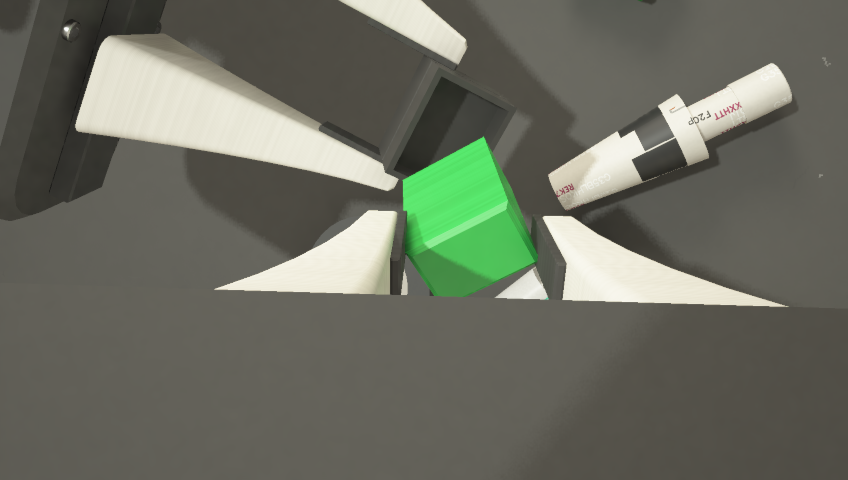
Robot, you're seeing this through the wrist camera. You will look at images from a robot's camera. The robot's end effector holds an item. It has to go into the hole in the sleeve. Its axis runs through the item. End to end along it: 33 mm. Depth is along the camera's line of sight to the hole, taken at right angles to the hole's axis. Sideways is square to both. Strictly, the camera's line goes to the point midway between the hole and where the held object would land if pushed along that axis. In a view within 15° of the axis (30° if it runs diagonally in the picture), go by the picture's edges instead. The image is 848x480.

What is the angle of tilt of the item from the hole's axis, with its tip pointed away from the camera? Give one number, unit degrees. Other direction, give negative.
-1
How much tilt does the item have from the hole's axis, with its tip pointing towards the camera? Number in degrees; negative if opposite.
1
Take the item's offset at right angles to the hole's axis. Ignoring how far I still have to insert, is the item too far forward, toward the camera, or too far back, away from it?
It's too far back.
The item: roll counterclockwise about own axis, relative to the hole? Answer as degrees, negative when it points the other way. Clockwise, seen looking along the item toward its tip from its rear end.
-33
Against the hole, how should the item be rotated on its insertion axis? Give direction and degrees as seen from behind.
Anticlockwise 33°
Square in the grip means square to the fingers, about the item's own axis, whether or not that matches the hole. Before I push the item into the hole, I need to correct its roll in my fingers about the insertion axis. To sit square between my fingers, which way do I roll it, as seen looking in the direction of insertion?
Clockwise
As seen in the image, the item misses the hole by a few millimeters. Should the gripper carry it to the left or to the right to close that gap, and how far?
To the right, 3.6 mm
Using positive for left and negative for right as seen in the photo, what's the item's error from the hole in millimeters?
+3.6 mm
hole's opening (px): [450, 140]
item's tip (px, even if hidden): [456, 182]
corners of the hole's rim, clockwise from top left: [441, 76], [508, 111], [459, 199], [393, 169]
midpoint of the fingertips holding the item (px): [468, 230]
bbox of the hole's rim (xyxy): [393, 76, 508, 199]
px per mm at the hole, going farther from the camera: 4.0
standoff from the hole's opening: 12.6 mm
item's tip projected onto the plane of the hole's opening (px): [447, 164]
